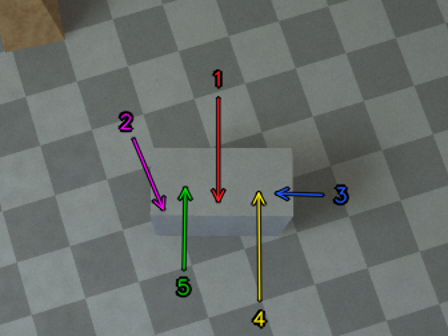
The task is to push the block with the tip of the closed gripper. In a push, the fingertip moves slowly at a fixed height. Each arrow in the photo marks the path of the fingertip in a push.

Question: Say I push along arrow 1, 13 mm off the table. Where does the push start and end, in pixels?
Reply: From [218, 98] to [218, 200]

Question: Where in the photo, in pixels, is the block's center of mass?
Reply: [219, 195]

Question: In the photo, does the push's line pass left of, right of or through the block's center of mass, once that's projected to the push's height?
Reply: Through it

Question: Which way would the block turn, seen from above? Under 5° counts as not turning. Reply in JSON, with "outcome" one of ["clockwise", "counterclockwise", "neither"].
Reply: {"outcome": "neither"}
